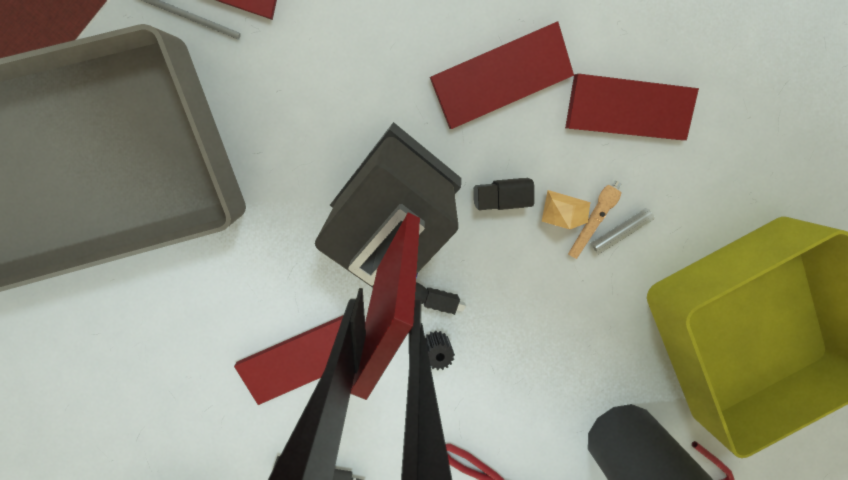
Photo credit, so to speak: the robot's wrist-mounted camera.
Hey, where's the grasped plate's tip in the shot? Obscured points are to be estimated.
(398, 243)

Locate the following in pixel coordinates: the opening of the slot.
(385, 248)

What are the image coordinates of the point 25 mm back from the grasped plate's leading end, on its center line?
(394, 268)

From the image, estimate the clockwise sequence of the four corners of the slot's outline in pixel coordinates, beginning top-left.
(401, 220), (412, 229), (370, 275), (359, 267)

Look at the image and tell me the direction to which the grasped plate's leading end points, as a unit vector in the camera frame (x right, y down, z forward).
[0.02, -0.43, 0.90]

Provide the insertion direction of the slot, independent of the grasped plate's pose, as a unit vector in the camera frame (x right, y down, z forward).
[0.02, -0.43, 0.90]

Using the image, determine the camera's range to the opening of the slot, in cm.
23.7 cm

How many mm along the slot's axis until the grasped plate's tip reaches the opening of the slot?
9.7 mm

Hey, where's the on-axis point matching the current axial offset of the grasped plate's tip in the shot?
(383, 257)

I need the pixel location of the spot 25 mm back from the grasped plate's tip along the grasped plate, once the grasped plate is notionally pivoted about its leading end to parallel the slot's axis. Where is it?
(394, 268)

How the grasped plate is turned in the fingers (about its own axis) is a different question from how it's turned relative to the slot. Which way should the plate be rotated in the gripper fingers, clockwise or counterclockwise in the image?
Counterclockwise

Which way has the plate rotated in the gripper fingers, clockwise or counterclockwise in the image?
Clockwise

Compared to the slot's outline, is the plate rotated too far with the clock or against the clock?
against

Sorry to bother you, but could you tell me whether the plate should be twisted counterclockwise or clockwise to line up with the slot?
Clockwise

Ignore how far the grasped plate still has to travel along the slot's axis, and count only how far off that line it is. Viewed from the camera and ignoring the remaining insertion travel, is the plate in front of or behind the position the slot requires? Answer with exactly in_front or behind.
in_front

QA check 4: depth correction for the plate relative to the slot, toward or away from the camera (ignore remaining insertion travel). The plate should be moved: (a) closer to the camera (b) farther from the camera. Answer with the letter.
b

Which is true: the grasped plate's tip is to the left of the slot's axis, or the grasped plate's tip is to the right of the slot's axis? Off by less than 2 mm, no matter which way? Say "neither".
right
